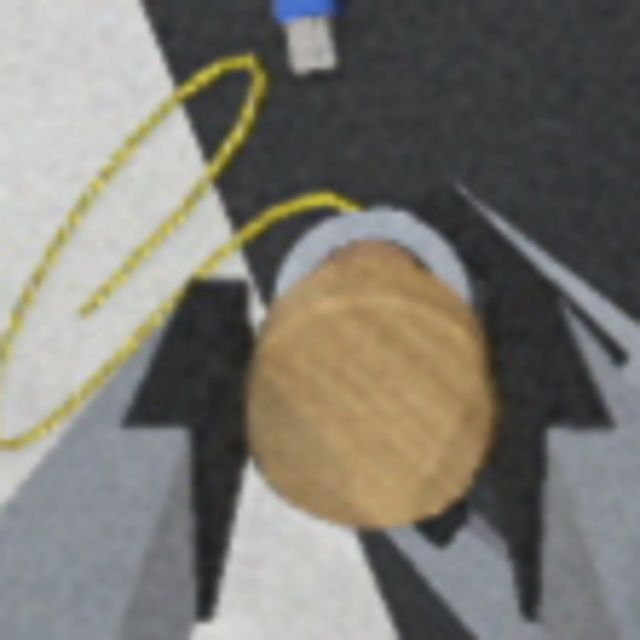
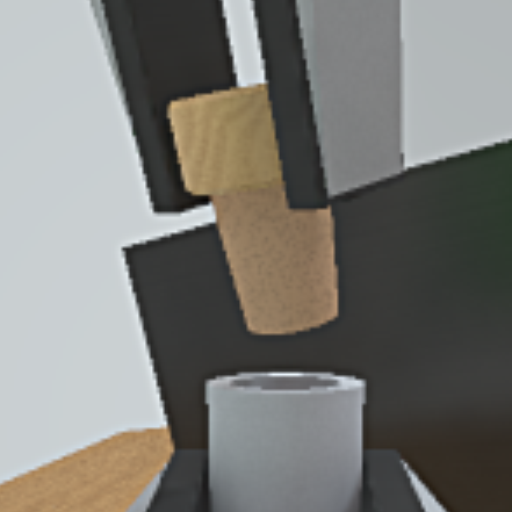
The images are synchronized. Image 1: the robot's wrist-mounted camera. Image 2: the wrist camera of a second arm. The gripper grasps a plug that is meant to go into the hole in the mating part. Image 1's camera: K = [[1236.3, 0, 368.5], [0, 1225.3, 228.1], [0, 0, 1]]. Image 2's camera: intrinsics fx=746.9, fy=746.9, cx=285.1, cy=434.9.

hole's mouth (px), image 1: (371, 307)
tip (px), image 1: (368, 298)
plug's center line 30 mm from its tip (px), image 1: (368, 382)
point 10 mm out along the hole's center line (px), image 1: (368, 310)
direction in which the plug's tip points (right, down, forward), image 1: [0.00, -0.27, 0.96]
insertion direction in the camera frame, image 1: [0.05, 0.02, 1.00]
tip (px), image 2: (293, 318)
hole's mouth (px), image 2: (285, 382)
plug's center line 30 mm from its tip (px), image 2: (262, 149)
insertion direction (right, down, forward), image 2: [0.00, 0.98, 0.20]
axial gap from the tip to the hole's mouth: 0.0118 m
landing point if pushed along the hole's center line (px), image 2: (292, 381)
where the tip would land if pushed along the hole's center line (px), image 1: (372, 295)
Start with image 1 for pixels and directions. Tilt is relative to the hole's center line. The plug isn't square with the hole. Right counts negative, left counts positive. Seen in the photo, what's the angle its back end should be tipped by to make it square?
3°
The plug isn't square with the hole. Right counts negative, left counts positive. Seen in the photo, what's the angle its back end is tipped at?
-3°
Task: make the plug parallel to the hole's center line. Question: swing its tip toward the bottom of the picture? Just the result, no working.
yes
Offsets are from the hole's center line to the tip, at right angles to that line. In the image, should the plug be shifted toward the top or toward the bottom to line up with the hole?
Toward the bottom
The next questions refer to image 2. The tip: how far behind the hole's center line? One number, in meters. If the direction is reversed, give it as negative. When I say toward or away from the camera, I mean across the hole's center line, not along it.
0.0012
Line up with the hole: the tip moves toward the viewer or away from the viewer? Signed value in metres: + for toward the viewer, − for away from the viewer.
0.0012
